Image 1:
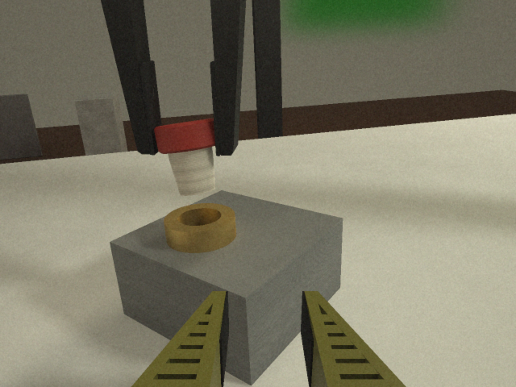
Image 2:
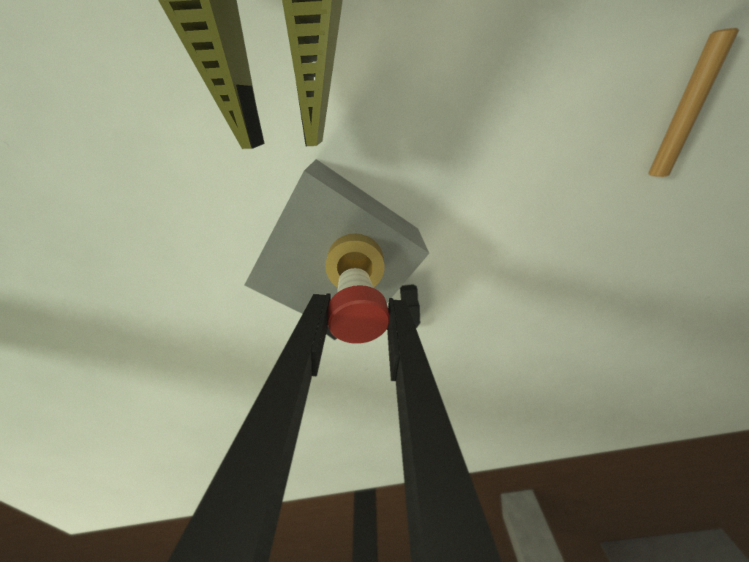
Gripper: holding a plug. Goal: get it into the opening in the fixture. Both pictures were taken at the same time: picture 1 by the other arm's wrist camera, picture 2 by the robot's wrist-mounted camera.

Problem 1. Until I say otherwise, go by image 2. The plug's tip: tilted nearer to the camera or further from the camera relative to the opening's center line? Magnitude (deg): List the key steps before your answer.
If it were straight, the plug would be seen about 31° from end-on
It's seen about 38° from end-on
Its back end leans 38 - 31 = 7° further from the camera, so its tip points nearer to the camera
Answer: Nearer, 7°
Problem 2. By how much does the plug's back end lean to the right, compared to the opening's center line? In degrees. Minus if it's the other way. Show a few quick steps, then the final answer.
Tip at [354, 281]
30 mm back along its center line: [359, 321]
If it were straight, that would be at [352, 314]
The difference has a component of 7.5 px to the right
At about 2.19 px/mm, that's 7.5 / 2.19 = 3.4 mm
Its back end leans asin(3.4 / 30) = 7° that way, so its tip points to the left
Answer: 7
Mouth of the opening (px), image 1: [199, 216]
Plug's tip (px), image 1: [197, 191]
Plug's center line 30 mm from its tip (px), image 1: [186, 127]
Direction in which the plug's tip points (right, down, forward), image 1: [0.14, 0.96, 0.23]
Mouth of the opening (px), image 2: [355, 268]
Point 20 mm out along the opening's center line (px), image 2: [353, 286]
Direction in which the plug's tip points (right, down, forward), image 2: [-0.12, -0.63, 0.77]
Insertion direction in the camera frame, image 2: [-0.02, -0.52, 0.85]
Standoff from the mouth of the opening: 12.7 mm
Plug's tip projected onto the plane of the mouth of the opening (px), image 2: [355, 269]
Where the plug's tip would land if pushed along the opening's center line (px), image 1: [200, 215]
